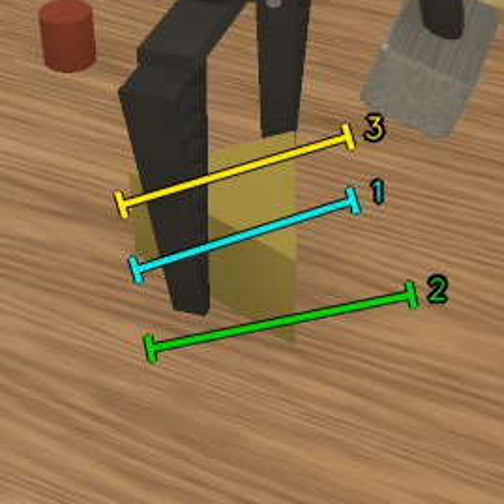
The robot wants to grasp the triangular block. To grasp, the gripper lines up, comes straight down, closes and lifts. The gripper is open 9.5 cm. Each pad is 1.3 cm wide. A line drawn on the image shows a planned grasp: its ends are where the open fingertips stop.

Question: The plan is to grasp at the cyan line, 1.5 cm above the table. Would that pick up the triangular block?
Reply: Yes.
